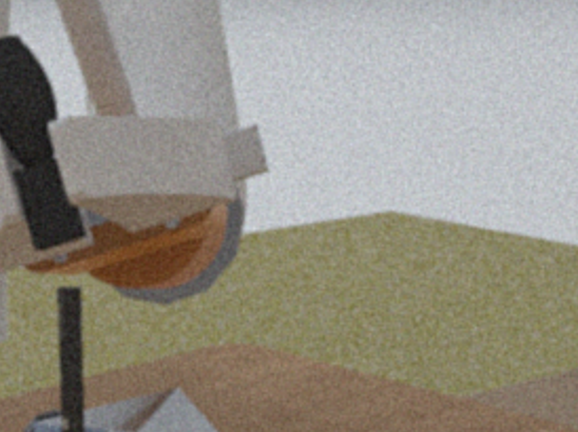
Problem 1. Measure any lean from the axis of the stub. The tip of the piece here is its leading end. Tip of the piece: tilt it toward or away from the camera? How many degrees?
Away, 16°
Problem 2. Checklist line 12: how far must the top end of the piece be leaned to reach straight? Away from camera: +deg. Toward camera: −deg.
-16°
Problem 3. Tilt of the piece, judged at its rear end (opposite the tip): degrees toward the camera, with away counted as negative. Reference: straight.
-16°
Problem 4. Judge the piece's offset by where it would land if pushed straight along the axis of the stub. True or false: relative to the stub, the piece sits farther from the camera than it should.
True
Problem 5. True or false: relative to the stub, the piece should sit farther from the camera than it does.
False
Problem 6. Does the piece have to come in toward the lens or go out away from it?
in
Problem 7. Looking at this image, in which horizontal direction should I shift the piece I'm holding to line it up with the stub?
To the right.
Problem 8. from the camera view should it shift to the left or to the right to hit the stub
to the right
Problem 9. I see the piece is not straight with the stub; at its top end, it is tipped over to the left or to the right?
It is tipped to the left.
